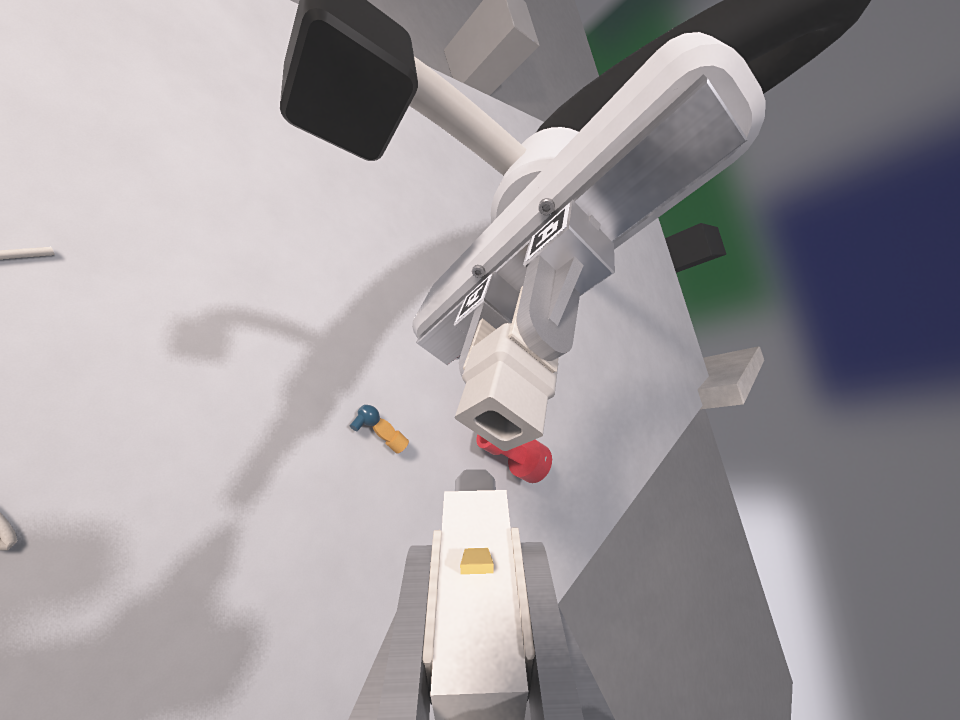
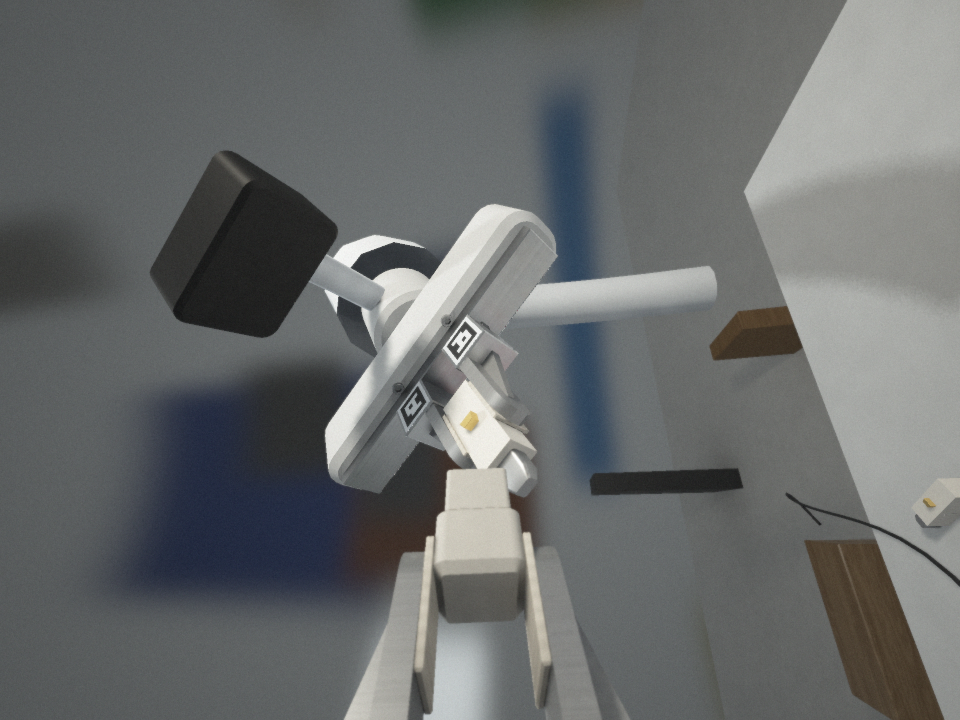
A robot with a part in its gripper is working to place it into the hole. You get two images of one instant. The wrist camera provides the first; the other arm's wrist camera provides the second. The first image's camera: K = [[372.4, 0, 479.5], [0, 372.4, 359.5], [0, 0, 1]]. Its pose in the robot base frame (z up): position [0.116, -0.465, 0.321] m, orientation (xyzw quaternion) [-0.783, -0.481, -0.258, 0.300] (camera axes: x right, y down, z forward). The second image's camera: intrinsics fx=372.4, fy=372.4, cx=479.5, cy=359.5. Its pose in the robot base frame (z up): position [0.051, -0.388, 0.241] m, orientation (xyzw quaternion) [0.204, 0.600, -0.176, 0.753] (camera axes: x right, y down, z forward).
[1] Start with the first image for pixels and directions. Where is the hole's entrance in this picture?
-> [498, 426]
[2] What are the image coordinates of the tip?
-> [475, 475]
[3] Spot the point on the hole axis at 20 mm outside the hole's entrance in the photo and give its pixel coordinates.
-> [477, 512]
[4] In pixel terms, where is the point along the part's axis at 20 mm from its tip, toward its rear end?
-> [476, 554]
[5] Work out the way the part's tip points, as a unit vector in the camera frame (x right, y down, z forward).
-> [-0.03, -0.50, 0.86]
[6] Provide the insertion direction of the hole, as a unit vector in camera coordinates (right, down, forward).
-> [0.23, -0.70, 0.68]
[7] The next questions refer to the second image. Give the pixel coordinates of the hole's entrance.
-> [477, 493]
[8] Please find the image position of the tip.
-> [527, 487]
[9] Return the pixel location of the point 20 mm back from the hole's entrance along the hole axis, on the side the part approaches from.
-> [475, 437]
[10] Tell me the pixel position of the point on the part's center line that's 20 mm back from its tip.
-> [494, 440]
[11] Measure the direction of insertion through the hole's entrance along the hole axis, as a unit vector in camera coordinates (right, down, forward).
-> [0.03, 0.49, -0.87]
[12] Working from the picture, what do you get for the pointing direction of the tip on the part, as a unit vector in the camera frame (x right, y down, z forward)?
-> [0.39, 0.43, -0.81]
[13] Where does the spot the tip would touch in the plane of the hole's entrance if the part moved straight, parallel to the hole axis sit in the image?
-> [530, 507]
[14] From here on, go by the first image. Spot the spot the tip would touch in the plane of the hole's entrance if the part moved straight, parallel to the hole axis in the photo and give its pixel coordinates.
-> [480, 453]
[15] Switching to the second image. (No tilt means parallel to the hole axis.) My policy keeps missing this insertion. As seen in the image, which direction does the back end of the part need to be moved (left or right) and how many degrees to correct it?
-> Right, 21.3 degrees
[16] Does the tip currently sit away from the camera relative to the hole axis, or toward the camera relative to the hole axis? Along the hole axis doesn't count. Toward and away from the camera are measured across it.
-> Away
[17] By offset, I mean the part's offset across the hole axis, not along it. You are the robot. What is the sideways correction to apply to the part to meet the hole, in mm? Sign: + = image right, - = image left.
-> -12.5 mm
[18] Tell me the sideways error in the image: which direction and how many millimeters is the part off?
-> Right, 12.5 mm
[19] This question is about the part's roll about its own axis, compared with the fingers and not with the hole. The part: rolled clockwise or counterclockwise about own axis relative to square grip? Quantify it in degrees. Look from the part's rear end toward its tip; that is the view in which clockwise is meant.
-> 0.0°
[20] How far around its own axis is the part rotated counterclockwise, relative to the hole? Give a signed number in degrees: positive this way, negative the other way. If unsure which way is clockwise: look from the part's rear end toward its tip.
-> 41.7
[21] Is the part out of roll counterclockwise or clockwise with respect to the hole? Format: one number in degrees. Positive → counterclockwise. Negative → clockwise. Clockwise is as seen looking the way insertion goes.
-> 41.7
